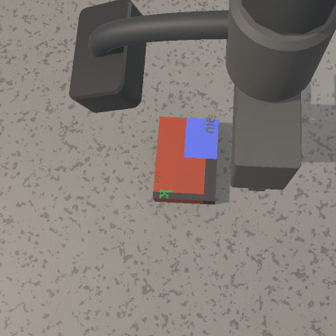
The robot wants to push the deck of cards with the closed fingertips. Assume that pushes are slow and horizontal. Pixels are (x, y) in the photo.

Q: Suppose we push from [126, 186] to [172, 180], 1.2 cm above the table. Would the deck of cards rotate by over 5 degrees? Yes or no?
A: Yes
